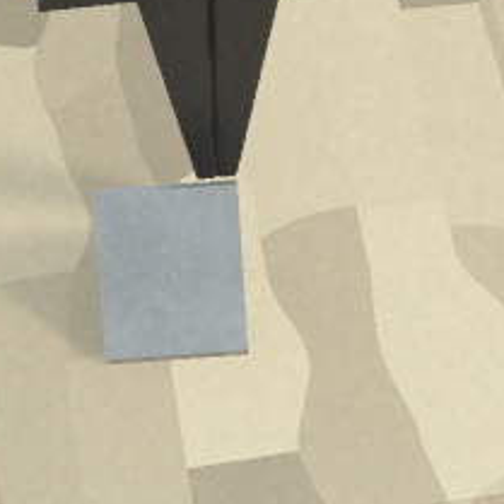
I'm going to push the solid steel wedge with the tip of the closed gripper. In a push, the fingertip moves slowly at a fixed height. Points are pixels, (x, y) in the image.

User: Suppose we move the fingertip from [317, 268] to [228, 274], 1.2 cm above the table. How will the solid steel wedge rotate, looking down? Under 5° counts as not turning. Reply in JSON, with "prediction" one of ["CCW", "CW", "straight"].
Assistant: {"prediction": "straight"}
